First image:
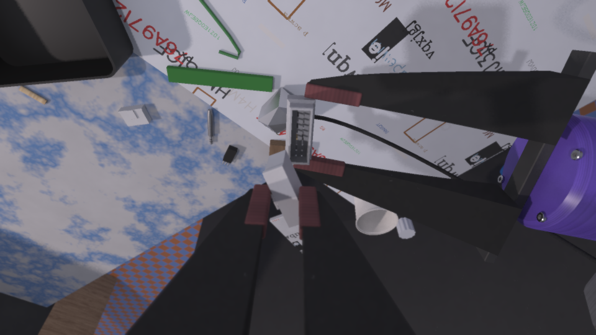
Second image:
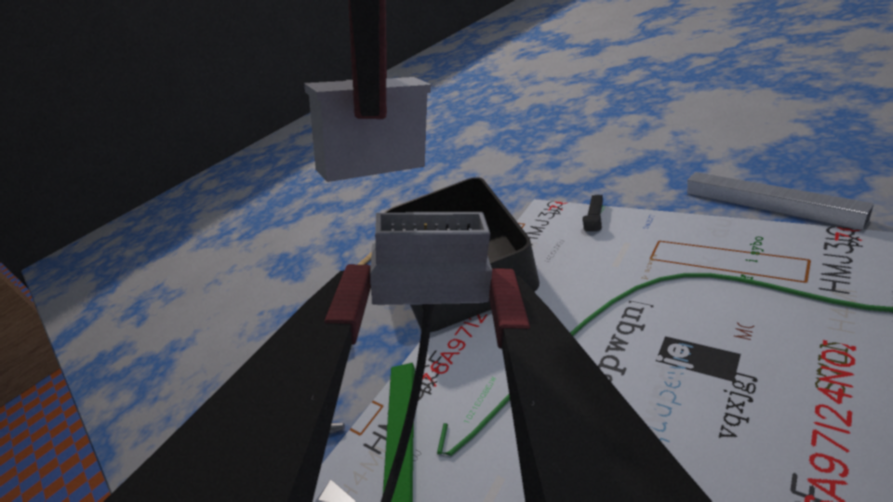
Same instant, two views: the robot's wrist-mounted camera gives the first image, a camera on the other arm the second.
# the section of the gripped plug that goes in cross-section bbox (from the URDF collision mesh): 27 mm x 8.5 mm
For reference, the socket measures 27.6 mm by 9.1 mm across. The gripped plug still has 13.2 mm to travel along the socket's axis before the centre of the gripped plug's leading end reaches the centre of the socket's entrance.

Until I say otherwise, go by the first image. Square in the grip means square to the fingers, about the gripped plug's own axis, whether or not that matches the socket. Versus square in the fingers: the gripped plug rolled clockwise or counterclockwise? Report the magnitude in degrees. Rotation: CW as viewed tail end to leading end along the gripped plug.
Counterclockwise, 25°

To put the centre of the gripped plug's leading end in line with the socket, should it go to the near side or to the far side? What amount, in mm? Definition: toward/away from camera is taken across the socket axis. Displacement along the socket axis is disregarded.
Near side, 15.6 mm

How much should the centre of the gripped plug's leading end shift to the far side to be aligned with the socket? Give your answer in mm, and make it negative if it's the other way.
-15.6

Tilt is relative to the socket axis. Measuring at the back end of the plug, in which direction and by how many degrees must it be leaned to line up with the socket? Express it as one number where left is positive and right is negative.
-2°

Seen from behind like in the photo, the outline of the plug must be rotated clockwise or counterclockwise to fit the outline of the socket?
clockwise

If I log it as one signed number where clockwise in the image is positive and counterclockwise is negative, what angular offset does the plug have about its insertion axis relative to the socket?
-25°
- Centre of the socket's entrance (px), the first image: (300, 137)
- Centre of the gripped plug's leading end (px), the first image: (288, 176)
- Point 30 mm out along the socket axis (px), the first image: (300, 160)
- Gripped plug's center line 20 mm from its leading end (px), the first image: (286, 196)
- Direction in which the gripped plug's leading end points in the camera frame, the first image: [0.03, -0.40, 0.92]
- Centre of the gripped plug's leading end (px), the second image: (371, 169)
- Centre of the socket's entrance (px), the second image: (431, 222)
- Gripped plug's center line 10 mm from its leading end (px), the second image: (370, 131)
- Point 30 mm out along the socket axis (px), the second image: (436, 111)
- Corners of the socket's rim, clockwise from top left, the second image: (380, 214), (479, 213), (484, 230), (380, 230)
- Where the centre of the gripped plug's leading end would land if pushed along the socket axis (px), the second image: (373, 213)
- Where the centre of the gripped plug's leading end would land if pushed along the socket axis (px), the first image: (289, 165)

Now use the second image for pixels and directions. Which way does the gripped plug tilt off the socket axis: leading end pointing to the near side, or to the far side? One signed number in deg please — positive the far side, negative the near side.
-2

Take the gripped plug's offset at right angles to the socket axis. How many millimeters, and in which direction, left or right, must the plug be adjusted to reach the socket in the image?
15.9 mm, right

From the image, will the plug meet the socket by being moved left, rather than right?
No
